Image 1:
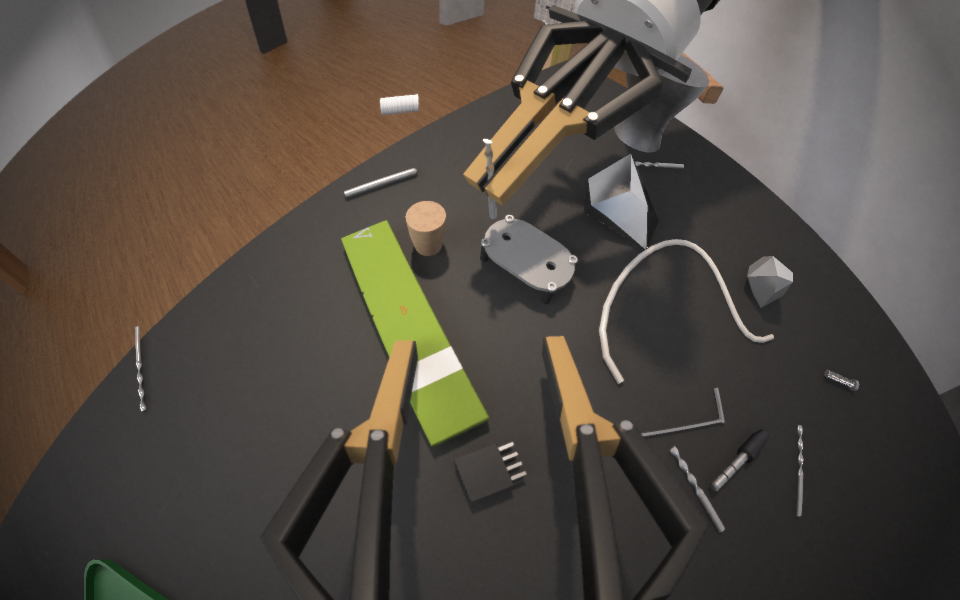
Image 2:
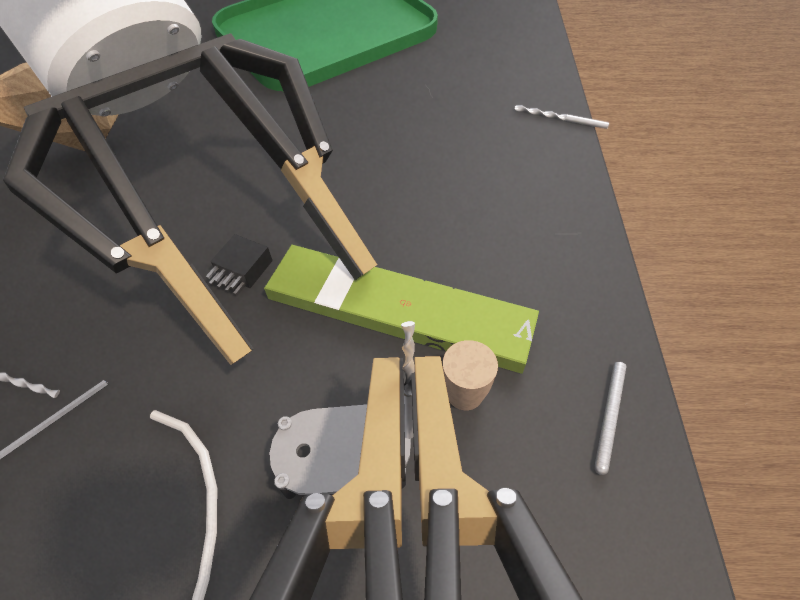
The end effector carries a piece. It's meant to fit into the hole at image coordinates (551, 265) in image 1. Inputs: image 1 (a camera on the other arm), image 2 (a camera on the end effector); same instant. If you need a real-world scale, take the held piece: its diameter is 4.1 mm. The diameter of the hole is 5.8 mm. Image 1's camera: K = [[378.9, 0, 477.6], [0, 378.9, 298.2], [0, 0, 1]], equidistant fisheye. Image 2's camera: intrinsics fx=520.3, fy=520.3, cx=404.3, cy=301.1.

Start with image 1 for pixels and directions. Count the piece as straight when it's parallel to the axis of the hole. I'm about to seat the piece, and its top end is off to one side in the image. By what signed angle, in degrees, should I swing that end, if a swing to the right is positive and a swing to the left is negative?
5.1°

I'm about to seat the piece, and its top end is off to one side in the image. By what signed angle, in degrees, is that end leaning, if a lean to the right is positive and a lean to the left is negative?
-5.1°

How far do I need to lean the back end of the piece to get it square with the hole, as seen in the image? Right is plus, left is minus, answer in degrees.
5.1°

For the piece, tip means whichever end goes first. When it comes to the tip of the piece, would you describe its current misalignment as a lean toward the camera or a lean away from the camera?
Away

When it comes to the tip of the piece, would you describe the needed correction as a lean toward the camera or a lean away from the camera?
Toward

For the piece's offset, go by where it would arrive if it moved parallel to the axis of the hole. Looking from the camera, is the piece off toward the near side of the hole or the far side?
Far side

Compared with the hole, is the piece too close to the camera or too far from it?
Too far

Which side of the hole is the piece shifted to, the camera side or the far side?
The far side, 17 mm.

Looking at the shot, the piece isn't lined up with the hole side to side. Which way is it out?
Left
